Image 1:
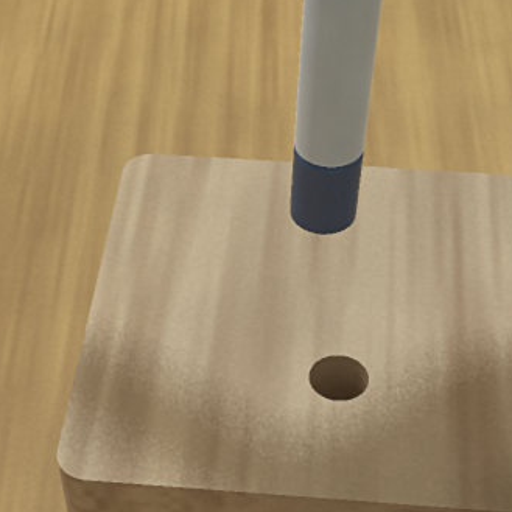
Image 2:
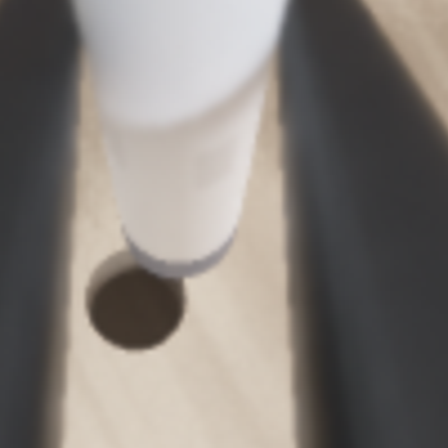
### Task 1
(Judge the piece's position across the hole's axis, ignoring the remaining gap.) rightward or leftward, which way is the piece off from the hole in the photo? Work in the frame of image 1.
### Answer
leftward
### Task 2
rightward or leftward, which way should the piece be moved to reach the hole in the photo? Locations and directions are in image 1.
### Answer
rightward
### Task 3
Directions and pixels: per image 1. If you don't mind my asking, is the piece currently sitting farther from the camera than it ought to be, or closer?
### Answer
closer
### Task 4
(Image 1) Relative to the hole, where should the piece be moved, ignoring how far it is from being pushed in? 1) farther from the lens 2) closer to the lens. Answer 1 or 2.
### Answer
1
